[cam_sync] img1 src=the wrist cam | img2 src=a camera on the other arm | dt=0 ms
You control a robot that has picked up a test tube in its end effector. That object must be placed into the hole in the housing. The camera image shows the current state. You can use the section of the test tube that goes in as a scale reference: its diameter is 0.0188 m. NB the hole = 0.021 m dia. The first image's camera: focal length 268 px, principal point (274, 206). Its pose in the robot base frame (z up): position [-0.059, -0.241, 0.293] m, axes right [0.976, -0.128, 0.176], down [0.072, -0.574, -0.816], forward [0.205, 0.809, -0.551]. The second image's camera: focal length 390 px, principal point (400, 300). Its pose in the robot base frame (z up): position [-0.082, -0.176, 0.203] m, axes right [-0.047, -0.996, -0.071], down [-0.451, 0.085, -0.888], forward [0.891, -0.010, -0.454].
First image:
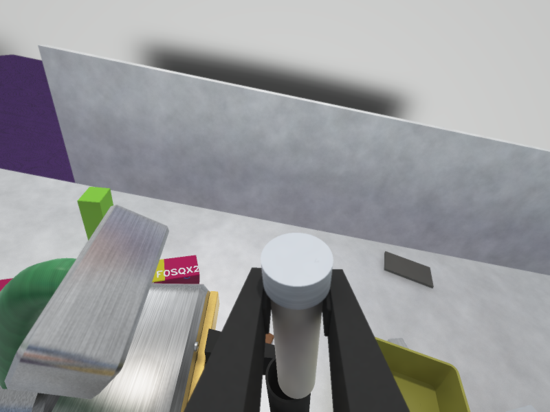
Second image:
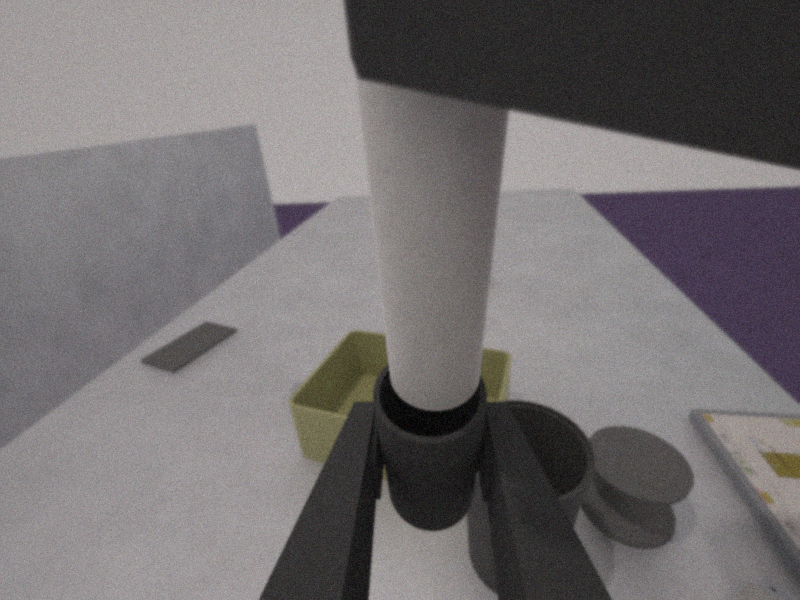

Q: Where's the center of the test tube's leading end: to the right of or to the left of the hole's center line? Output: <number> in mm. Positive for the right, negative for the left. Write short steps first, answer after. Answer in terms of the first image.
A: Tip at (296, 377), hole at (288, 375)
Gap along the axis ≈ 0.2 mm
Pushed straight in, it lands at (296, 377)
Its miss has a component of 7.9 px to the right
Scale that way ≈ 1.99 px/mm
Offset = 7.9 / 1.99 = 4.0 mm
Final answer: 4.0
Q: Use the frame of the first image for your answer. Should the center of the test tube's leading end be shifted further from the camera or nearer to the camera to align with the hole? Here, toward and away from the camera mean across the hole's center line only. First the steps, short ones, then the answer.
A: The first image: tip at (296, 377), hole at (288, 375)
The second image: tip at (434, 375), hole at (429, 391)
Let g be the gap along the axis, d the offset away from the first image's camera, and s the offset to the right in the first image
s ≈ 4.0 mm
In the first image it looks -0.9 mm out along the axis: 0.37 g + 0.93 d - 0.03 s = -0.9
In the second image it looks 3.2 mm out along the axis: 0.6 g + 0.04 d + 0.8 s = 3.2
Solving: g = 0.1 mm, d = -0.9 mm
Final answer: further
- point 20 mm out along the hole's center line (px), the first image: (287, 356)
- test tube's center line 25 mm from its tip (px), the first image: (296, 353)
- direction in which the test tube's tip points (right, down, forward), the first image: [0.05, 0.81, 0.58]
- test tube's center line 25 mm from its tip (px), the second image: (434, 283)
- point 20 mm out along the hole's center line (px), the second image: (428, 320)
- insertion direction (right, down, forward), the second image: [0.06, 0.77, 0.64]
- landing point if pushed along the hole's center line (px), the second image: (434, 376)
